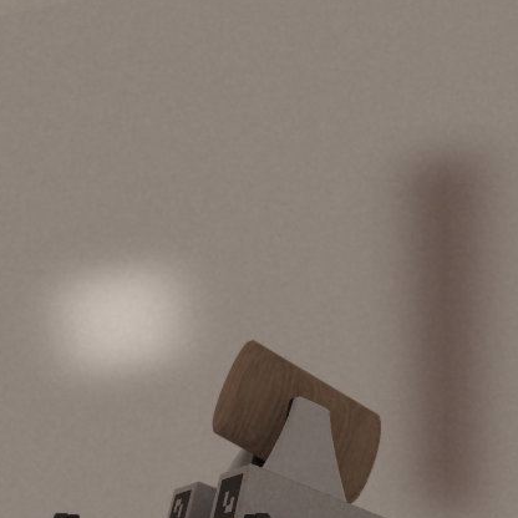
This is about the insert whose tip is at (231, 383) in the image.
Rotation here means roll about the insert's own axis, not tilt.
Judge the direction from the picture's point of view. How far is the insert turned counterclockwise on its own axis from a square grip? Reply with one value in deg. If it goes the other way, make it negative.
-6.7
